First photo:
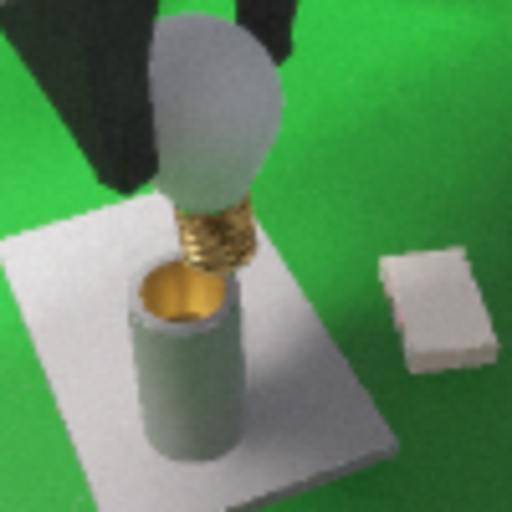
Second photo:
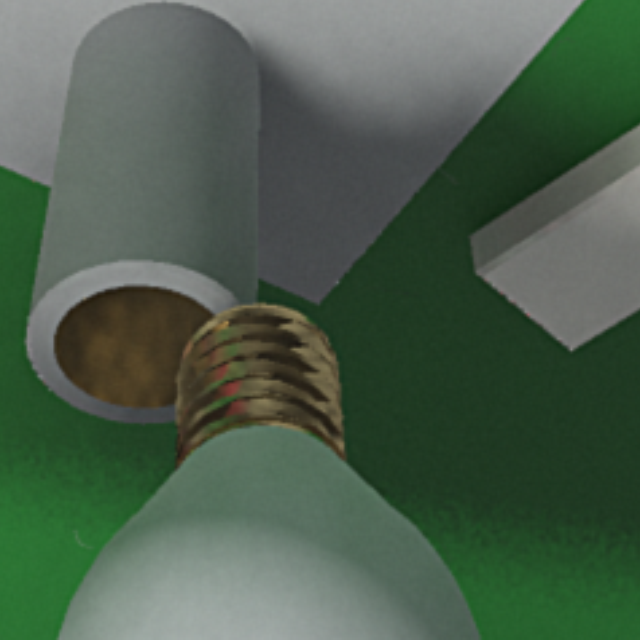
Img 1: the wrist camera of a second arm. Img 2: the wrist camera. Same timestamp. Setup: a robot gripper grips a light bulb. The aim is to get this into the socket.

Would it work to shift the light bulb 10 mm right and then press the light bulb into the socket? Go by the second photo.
Not yet. That move goes the wrong way. Swing the light bulb's back end 8.2 deg away from the camera, pivoting on its leading end. Move the light bulb 10 mm left. Then slide it straight in.
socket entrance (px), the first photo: (182, 289)
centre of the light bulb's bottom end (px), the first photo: (220, 252)
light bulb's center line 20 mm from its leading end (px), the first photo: (203, 160)
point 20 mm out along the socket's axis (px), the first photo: (174, 204)
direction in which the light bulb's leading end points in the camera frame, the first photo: [0.14, 0.86, 0.50]
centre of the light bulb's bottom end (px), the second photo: (257, 365)
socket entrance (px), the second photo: (141, 348)
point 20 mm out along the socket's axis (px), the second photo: (121, 569)
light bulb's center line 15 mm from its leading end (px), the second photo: (262, 507)
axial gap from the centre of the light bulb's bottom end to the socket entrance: 1 mm
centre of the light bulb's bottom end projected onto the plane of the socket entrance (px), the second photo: (257, 354)
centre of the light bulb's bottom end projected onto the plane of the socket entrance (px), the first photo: (221, 256)
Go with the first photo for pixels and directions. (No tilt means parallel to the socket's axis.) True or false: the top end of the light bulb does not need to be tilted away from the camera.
True
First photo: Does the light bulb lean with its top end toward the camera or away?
away
